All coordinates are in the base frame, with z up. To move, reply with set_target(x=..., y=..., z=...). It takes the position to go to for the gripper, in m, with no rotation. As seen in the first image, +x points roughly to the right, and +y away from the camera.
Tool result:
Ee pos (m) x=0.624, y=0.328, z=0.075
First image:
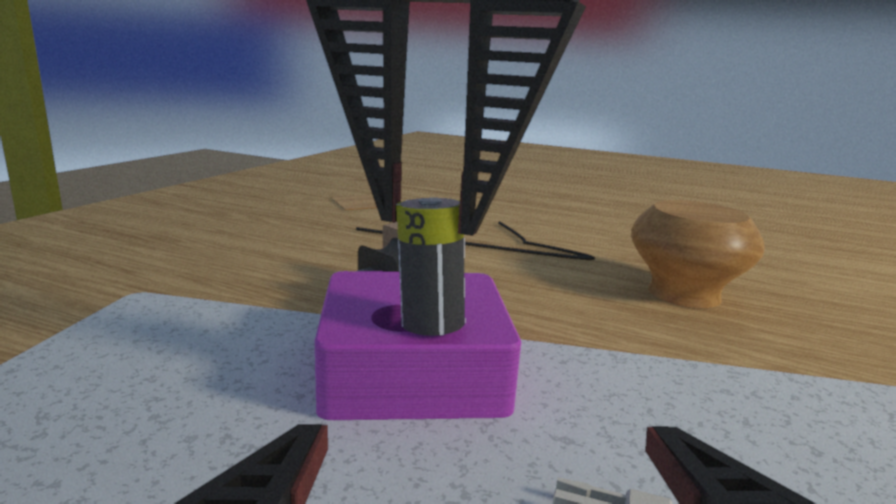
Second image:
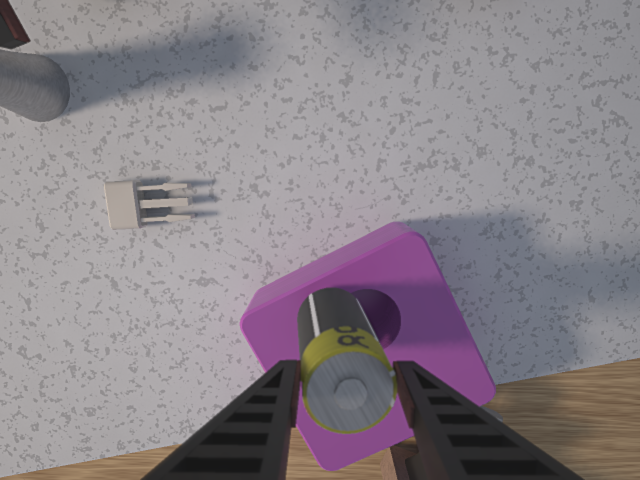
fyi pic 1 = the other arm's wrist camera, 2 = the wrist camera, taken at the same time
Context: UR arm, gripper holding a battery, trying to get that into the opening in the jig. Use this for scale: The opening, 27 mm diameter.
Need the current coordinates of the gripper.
x=0.624, y=0.328, z=0.075
